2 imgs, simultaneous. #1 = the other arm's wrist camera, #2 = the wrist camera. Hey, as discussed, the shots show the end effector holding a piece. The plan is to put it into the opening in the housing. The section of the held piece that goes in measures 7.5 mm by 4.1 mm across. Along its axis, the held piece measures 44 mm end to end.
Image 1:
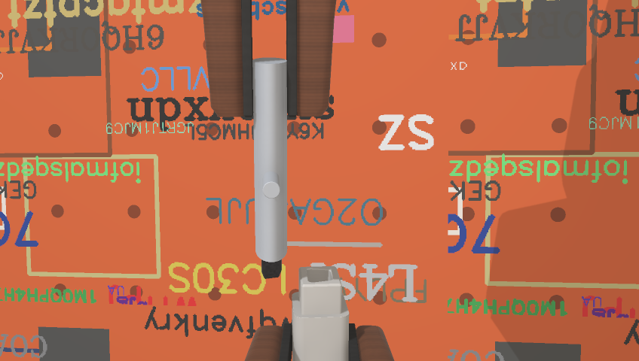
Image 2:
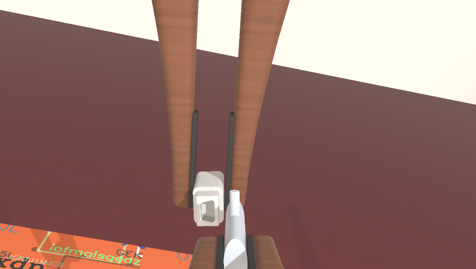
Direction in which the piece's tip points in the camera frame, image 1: [-0.01, 0.97, 0.26]
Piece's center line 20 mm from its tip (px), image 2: x=235, y=232
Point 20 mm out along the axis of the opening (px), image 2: x=204, y=234
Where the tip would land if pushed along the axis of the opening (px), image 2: x=235, y=213
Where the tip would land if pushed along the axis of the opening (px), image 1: x=271, y=274
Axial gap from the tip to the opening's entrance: 0.0003 m
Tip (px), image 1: x=271, y=273
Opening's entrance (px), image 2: x=207, y=211
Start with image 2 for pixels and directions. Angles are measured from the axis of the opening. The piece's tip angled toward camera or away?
away
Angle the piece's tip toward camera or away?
toward
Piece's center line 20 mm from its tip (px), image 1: x=270, y=181
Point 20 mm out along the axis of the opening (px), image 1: x=319, y=181
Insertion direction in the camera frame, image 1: [0.00, 0.98, 0.20]
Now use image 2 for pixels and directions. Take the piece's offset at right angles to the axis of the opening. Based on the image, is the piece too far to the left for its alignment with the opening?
No
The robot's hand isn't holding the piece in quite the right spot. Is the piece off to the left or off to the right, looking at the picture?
It's off to the right.
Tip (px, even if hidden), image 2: x=235, y=213
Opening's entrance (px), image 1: x=319, y=274
